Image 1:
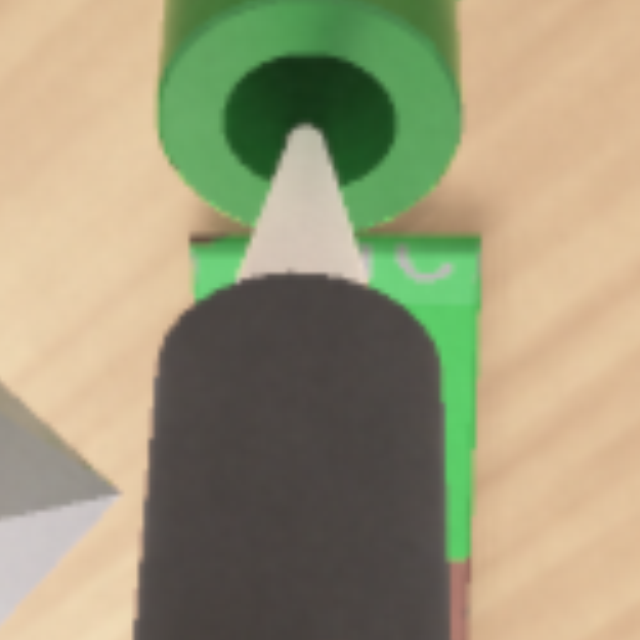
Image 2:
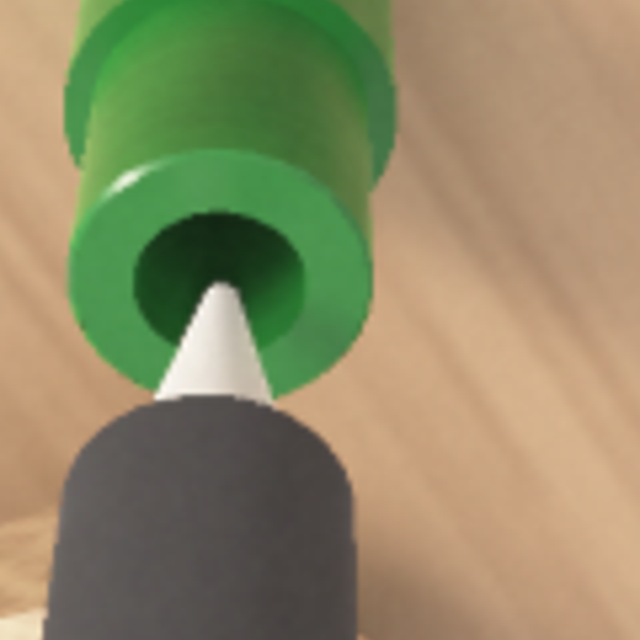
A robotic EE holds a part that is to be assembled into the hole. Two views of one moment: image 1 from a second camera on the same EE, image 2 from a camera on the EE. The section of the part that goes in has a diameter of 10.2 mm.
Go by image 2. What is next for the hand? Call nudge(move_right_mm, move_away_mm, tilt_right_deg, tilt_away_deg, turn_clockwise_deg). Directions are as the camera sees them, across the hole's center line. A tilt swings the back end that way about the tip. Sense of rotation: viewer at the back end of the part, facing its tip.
nudge(-0.1, 0.2, 0, 0, 0)
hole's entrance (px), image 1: [309, 123]
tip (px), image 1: [306, 139]
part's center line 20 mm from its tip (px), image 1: [300, 369]
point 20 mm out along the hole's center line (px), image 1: [305, 349]
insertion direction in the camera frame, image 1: [-0.05, -0.72, 0.69]
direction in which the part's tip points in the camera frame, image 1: [-0.05, -0.72, 0.69]
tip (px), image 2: [221, 298]
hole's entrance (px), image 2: [220, 285]
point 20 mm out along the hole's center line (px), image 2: [207, 489]
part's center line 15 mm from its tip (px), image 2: [212, 449]
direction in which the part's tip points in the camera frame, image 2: [0.00, -0.48, 0.88]
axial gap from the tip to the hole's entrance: 1.7 mm
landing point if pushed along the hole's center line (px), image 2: [222, 283]
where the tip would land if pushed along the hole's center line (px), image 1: [306, 122]

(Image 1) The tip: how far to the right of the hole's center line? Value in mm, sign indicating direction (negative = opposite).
-0.2
